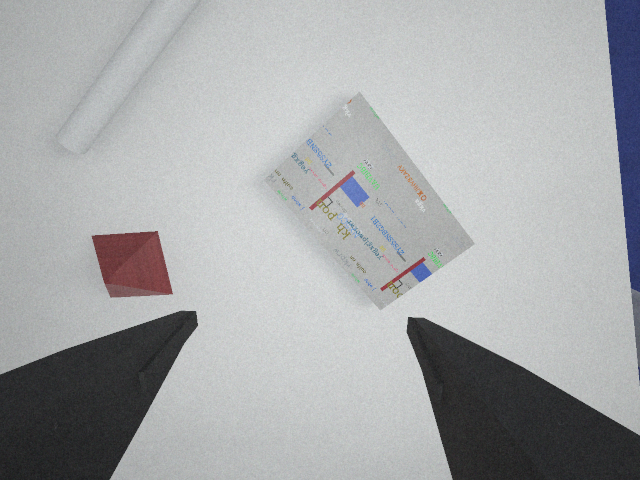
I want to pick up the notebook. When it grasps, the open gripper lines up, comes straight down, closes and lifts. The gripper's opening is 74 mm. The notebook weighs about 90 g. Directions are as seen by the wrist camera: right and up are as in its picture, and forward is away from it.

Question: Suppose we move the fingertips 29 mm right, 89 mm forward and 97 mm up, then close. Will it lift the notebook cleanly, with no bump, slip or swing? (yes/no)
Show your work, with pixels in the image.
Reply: Open fingertips: (297, 134) and (411, 135)
Their height above the table: 5 mm
Way in: clear.
The fingers overlap it by 6 mm from their tips.
They meet a corner or a slope.
That's too steep for friction to hold.
Answer: no
